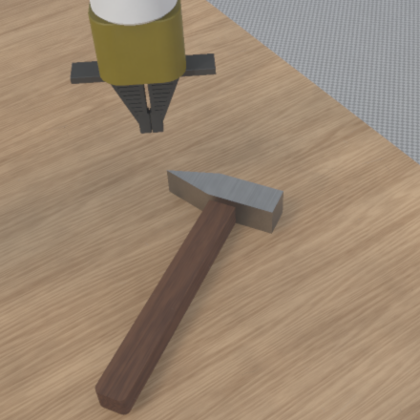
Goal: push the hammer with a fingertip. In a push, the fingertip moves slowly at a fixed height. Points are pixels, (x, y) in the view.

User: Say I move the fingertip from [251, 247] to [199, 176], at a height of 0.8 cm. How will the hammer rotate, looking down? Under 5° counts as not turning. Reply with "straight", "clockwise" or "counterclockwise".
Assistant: clockwise
